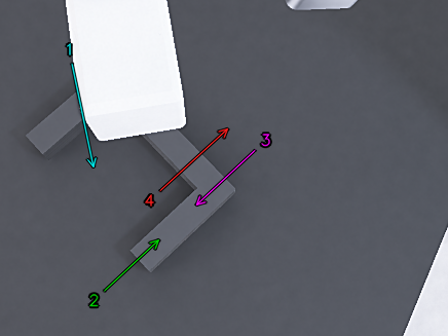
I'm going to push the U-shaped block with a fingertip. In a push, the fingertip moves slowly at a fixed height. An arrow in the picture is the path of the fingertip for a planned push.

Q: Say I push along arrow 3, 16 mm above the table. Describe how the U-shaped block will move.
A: It slides, and turns clockwise by about 20° (seen from above).
